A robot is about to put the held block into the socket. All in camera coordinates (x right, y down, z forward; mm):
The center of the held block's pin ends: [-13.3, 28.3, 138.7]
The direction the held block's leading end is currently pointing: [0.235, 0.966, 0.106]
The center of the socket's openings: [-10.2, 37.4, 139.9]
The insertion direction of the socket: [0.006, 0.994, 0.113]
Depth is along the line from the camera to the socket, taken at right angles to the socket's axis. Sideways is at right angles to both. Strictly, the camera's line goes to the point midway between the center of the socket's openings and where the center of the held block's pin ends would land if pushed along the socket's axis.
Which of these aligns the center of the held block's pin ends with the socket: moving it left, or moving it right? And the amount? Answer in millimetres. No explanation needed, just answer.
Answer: 3 mm right
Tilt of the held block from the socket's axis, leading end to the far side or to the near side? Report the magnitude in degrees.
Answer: 1° to the near side
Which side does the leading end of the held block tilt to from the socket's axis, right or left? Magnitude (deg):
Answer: 13° right
